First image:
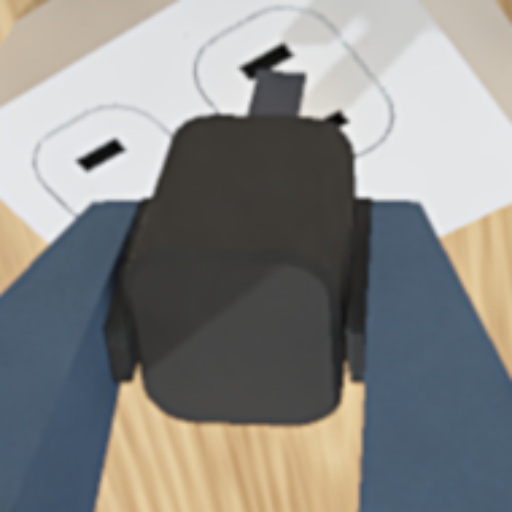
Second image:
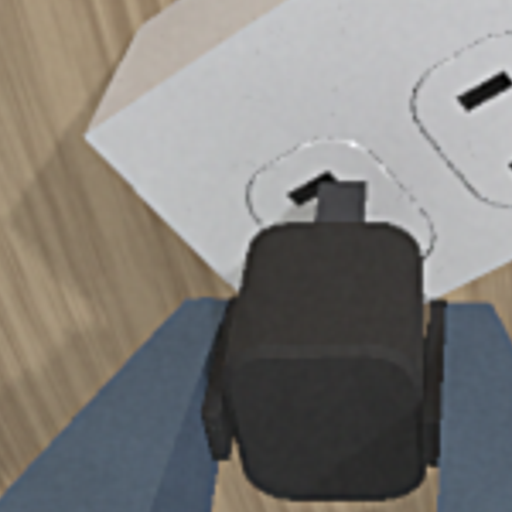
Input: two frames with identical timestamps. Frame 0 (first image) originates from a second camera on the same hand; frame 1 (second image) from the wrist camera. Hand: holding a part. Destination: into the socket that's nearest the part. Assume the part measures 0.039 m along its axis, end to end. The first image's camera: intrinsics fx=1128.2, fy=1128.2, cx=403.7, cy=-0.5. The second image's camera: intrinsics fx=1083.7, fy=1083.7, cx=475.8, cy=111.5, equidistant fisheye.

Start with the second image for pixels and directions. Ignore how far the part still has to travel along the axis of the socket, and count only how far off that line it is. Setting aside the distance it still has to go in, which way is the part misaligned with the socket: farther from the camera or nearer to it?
Nearer
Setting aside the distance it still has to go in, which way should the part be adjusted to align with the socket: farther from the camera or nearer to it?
Farther
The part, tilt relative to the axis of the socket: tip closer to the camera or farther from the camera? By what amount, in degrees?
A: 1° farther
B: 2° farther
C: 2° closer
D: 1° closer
B
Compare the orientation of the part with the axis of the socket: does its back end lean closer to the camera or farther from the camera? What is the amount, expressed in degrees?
2° closer
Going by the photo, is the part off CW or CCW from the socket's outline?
It's off 33° CW.
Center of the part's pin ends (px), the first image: [285, 113]
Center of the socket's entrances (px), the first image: [295, 95]
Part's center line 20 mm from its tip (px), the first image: [263, 217]
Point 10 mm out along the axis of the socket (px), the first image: [287, 141]
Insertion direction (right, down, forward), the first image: [0.01, -0.50, 0.86]
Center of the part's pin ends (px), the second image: [346, 222]
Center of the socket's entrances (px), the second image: [340, 219]
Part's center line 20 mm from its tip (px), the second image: [337, 318]
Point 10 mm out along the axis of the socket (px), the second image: [334, 265]
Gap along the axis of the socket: 2 mm
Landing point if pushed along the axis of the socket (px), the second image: [347, 212]
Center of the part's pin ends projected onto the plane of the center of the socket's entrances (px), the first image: [287, 103]
